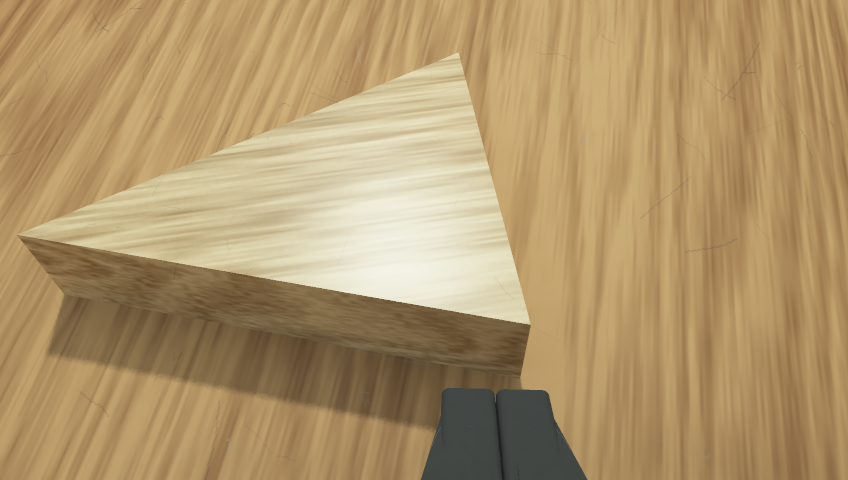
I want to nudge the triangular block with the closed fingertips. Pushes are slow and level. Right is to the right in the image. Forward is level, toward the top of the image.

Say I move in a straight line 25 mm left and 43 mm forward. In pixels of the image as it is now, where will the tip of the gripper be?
(343, 210)

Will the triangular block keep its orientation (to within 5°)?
No

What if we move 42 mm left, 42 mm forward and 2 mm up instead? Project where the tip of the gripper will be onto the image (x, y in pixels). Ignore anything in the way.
(249, 211)
